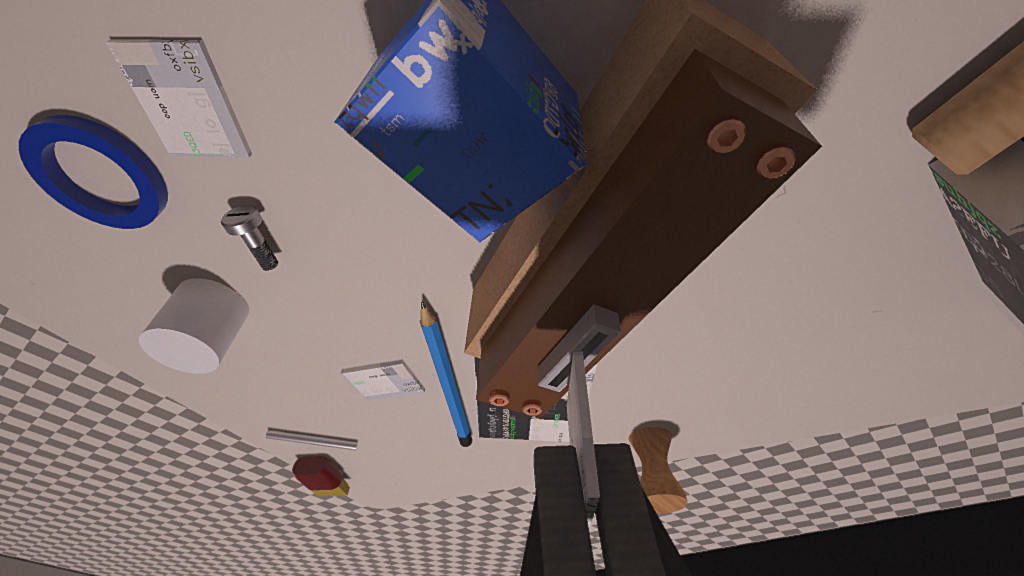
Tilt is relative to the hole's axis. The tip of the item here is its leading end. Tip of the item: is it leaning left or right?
Left.
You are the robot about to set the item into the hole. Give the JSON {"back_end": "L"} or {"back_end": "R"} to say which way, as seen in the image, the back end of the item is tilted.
{"back_end": "R"}
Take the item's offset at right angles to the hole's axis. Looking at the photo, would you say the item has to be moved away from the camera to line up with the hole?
No
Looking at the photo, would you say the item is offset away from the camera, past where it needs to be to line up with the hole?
Yes
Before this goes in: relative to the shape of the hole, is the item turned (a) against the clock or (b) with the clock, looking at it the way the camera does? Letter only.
a
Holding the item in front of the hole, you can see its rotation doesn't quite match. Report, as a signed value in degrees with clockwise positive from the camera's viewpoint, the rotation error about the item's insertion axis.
-26 degrees
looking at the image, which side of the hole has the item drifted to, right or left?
left
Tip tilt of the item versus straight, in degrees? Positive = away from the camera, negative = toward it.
-2°
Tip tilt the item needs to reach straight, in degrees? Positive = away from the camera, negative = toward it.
+2°
